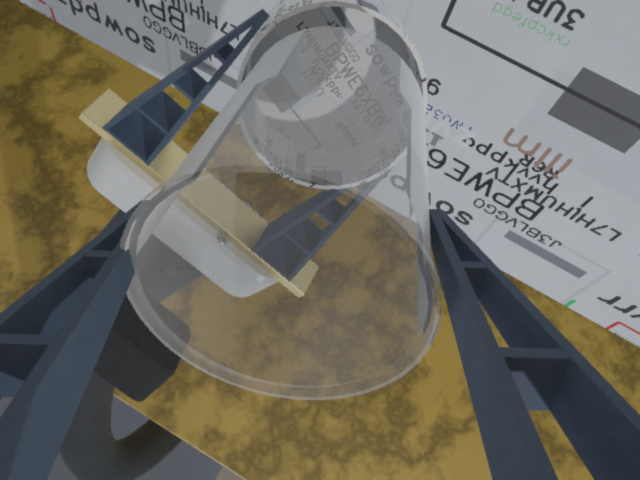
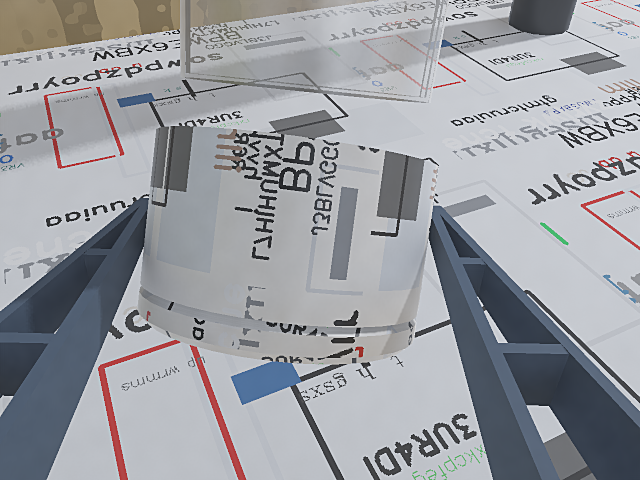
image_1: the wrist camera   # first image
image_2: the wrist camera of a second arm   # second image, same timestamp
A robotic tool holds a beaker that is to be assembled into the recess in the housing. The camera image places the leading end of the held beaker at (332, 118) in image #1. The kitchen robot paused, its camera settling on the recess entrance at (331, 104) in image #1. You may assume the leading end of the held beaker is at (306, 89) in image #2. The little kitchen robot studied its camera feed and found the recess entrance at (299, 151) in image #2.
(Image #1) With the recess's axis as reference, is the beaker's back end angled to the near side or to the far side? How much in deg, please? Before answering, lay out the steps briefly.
Leading end at (332, 118)
50 mm back along its center line: (301, 220)
If it were straight, that would be at (337, 198)
The difference has a component of 23.1 px to the far side
At about 3.89 px/mm, that's 23.1 / 3.89 = 5.9 mm
Its back end leans asin(5.9 / 50) = 7° that way, so its leading end points to the near side
Answer: far side, 7°
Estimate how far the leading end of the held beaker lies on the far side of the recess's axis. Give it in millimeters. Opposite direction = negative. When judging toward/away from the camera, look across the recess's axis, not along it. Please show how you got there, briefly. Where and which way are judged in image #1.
Image #1: leading end at (332, 118), recess at (331, 104)
Image #2: leading end at (306, 89), recess at (299, 151)
Let g be the gap along the axis, d the offset away from image #1's camera, and s the offset to the right in image #1
s ≈ 0.1 mm
In image #1 it looks 4.2 mm out along the axis: 0.32 g + 0.95 d = 4.2
In image #2 it looks 13.5 mm out along the axis: 1.0 g + 0.06 d - 0.06 s = 13.5
Solving: g = 13.5 mm, d = -0.1 mm
Answer: -0.1
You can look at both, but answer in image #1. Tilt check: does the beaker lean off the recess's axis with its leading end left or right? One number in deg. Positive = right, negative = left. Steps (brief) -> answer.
Leading end at (332, 118)
50 mm back along its center line: (301, 220)
If it were straight, that would be at (337, 198)
The difference has a component of 37.4 px left
At about 4.45 px/mm, that's 37.4 / 4.45 = 8.4 mm
Its back end leans asin(8.4 / 50) = 10° that way, so its leading end points right
Answer: 10
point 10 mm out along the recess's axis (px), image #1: (332, 114)
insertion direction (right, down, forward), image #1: [0.00, -0.54, 0.84]
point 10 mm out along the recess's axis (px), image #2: (304, 106)
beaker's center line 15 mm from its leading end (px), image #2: (313, 16)
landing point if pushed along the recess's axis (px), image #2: (298, 151)
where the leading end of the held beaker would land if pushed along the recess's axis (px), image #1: (331, 103)
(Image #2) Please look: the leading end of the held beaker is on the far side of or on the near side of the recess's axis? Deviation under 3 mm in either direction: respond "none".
none
